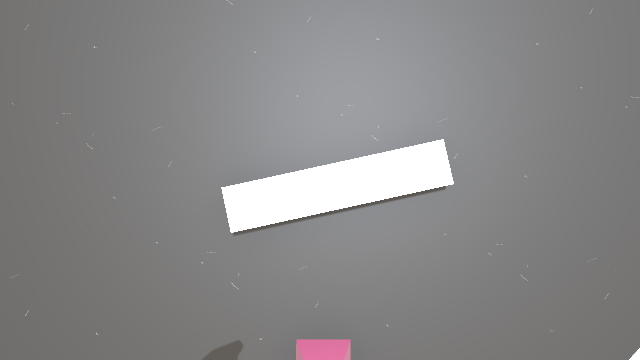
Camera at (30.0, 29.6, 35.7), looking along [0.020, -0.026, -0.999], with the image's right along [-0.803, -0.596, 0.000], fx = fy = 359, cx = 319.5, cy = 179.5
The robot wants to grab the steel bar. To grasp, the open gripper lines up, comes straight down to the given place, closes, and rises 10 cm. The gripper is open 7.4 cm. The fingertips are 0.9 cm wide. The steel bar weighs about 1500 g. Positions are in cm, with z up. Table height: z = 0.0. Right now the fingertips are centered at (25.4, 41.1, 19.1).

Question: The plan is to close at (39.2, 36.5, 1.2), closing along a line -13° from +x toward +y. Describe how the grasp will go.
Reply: A finger hits the steel bar on the way in.
